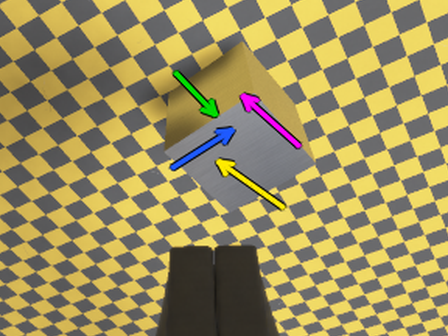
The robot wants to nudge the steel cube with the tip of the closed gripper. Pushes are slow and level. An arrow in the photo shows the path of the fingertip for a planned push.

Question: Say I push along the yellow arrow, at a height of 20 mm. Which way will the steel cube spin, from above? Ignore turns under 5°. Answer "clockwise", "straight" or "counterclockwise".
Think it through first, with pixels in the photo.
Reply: The push goes from [282, 207] to [219, 161].
In the photo, it goes mostly left.
The center of mass is at [236, 125]. Projected to the push's height, it's at [235, 120].
The push's line passes below the center of mass.
Pushing left, below the center of mass, turns it clockwise.
Answer: clockwise
